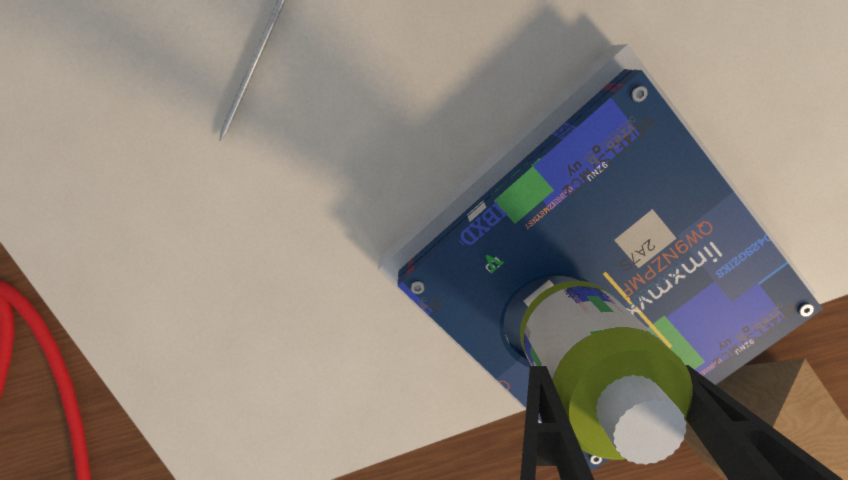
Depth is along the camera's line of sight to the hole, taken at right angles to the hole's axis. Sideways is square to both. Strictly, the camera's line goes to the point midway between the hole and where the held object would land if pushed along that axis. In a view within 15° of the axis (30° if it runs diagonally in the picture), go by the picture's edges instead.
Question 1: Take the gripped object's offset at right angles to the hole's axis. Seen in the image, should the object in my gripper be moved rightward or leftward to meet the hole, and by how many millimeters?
Leftward, 4.5 mm
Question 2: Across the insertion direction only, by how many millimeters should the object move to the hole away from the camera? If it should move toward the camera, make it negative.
+3.3 mm
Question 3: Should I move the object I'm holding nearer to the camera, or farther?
I should move it farther.
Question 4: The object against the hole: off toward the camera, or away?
toward the camera
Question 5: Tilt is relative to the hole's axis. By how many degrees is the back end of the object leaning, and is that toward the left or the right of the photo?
4°, toward the right.
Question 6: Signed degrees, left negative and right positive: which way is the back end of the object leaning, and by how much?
+4°
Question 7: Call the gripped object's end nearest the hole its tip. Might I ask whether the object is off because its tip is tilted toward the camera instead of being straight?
No
